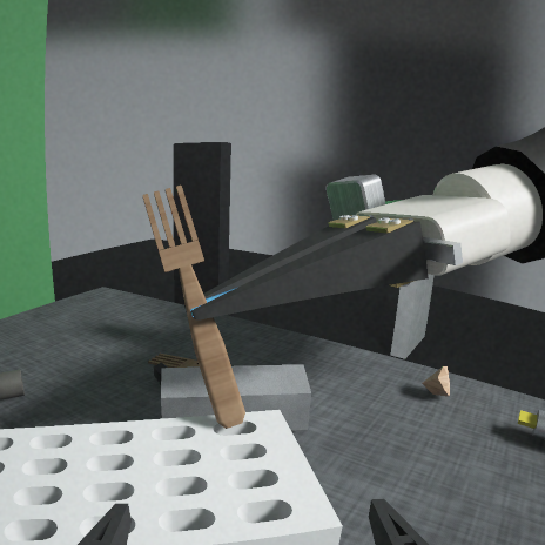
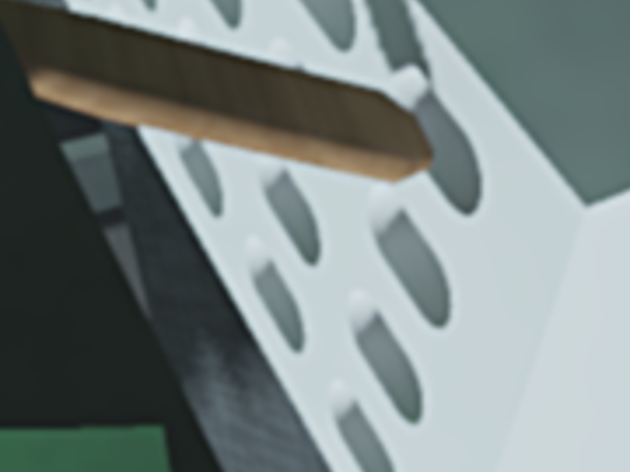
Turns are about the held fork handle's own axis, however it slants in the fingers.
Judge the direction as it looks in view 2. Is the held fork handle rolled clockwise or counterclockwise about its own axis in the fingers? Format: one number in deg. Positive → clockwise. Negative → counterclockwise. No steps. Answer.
4
